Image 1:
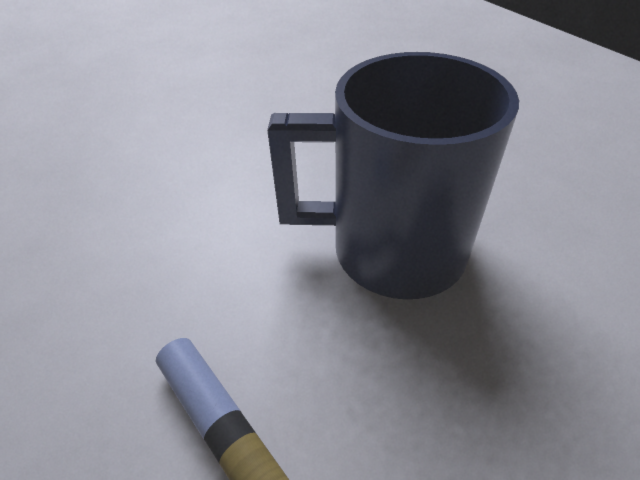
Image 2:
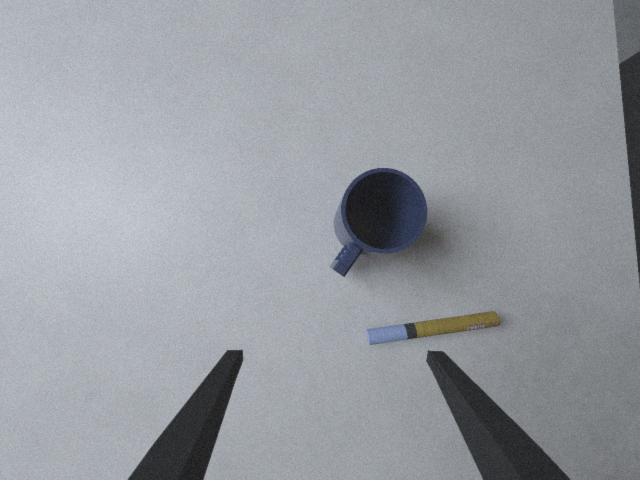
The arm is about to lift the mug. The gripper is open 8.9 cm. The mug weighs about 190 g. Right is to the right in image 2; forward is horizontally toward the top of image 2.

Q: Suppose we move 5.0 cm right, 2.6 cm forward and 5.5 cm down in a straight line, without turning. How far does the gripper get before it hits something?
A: All the way
